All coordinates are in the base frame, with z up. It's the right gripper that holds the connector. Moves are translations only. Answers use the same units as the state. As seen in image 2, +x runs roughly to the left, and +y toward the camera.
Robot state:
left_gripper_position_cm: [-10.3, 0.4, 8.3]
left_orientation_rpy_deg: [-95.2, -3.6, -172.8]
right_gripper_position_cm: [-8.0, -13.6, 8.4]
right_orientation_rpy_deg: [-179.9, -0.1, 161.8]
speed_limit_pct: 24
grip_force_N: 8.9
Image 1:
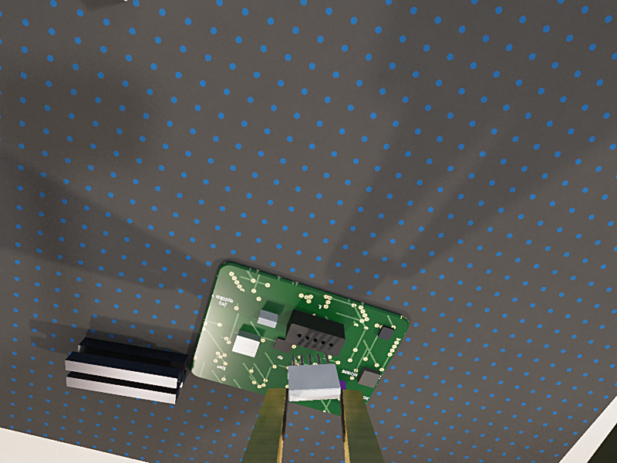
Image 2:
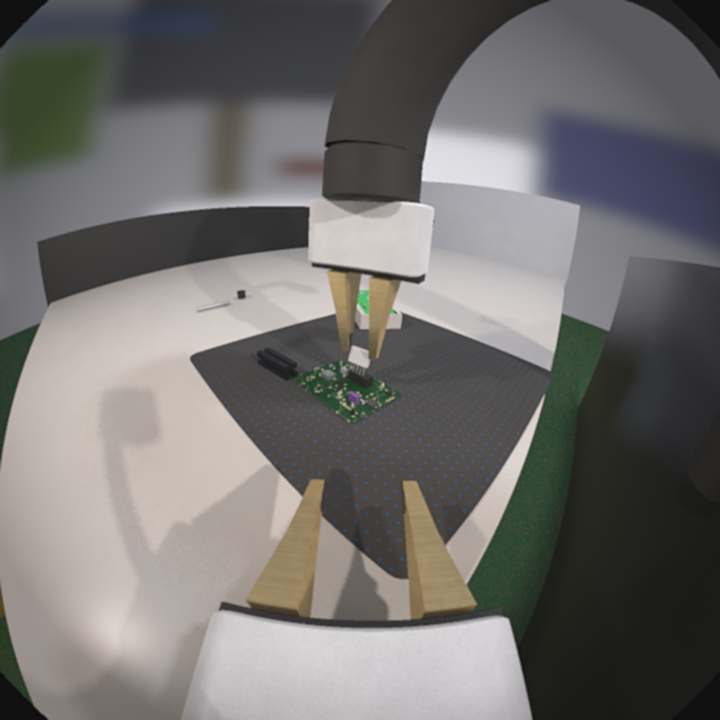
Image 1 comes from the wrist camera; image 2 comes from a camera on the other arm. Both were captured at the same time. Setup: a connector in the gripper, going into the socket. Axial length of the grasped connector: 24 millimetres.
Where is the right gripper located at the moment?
[-8.0, -13.6, 8.4]
